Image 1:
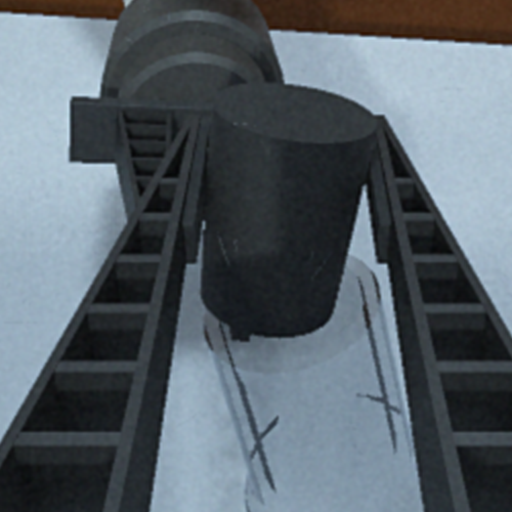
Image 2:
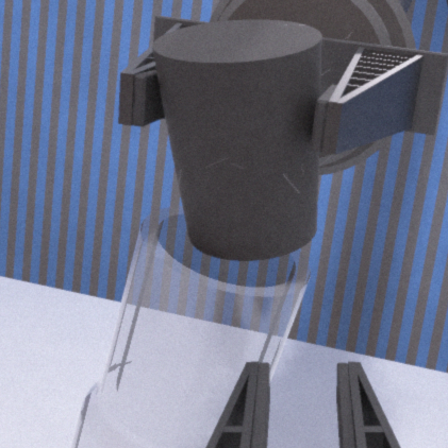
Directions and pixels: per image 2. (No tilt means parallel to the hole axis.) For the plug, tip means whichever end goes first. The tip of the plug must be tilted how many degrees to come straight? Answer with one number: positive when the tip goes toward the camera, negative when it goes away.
+4.7°
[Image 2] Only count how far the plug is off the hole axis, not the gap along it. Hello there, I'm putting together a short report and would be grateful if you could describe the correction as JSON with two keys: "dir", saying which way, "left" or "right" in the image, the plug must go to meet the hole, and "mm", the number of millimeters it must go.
{"dir": "left", "mm": 3.9}
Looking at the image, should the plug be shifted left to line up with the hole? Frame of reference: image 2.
Yes
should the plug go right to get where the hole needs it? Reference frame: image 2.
no
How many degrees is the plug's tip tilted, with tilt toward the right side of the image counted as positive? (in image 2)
20.3°
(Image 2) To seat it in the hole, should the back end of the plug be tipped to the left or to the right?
right
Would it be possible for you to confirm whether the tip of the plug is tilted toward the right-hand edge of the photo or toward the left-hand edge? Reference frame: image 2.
It is tilted toward the right-hand edge.
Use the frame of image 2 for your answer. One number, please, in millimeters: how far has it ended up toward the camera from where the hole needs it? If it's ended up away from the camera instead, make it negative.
-2.1 mm
